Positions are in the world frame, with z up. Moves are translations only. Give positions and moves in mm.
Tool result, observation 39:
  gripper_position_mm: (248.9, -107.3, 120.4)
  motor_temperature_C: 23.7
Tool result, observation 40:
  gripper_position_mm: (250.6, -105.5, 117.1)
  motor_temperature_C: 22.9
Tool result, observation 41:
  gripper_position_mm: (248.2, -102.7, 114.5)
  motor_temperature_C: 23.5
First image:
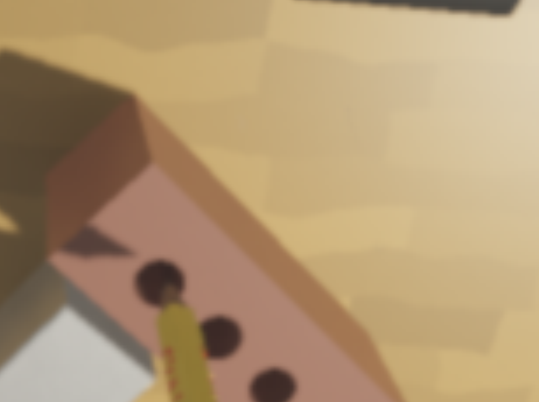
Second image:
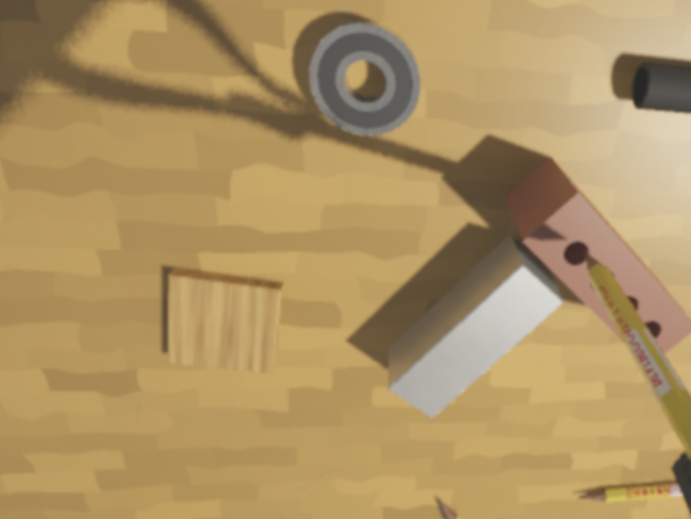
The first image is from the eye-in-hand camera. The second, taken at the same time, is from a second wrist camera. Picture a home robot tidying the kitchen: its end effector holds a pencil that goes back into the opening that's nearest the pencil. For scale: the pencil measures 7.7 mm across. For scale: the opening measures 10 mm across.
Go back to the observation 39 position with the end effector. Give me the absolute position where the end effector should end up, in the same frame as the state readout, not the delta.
(248.9, -107.3, 120.4)
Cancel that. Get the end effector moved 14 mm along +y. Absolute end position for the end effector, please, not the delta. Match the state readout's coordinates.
(248.2, -88.7, 114.5)
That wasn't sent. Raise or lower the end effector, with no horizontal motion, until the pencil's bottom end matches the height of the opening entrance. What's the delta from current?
(0.0, 0.0, -8.8)
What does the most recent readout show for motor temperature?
23.5 C
